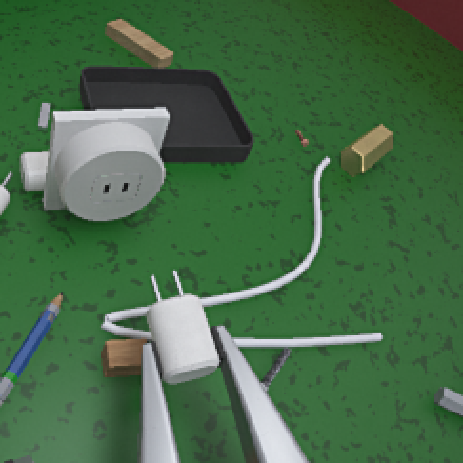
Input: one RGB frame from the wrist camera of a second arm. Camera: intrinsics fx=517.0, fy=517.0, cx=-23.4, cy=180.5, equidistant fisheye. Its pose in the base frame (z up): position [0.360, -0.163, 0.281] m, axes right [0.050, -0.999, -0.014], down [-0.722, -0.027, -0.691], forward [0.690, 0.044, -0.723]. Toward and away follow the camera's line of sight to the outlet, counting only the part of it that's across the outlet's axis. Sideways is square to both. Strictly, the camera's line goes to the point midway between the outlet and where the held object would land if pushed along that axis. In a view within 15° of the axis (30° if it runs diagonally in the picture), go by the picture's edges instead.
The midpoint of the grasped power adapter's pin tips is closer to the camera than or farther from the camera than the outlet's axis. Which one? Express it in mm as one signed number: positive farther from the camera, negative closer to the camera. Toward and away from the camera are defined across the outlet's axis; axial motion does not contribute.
-0.3
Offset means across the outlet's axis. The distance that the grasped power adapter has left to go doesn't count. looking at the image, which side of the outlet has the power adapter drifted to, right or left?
right
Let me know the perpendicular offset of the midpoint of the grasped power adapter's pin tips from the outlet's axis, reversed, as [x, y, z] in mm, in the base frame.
[-1.1, 8.9, -4.3]
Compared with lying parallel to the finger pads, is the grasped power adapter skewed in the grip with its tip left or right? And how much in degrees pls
0.0°
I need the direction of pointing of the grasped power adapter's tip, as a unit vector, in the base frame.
[0.99, 0.11, 0.01]
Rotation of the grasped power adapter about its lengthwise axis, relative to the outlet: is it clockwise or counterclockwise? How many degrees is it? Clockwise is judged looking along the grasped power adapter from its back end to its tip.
Unclear from this view: somewhere between 3.0° counterclockwise and 35.0° counterclockwise. I'd look again from closer, or from another side.
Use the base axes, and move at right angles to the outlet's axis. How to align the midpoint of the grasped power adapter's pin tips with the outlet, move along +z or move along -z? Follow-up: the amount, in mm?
-z, 4.3 mm
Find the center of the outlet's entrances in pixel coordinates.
(115, 188)
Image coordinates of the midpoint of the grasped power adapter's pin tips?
(162, 275)
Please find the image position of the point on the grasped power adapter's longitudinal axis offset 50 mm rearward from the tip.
(187, 356)
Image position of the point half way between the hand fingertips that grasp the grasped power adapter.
(181, 338)
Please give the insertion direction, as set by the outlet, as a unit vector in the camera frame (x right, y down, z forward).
[-0.07, -0.72, 0.69]
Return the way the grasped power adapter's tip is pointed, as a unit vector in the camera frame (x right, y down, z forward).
[-0.07, -0.72, 0.69]
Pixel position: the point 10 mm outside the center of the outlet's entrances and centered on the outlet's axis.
(119, 199)
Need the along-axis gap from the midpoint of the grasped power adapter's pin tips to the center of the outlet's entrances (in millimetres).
70.9 mm
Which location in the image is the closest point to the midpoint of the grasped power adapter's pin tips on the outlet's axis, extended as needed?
(146, 281)
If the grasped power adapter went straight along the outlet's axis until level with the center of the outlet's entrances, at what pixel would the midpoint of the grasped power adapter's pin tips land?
(130, 182)
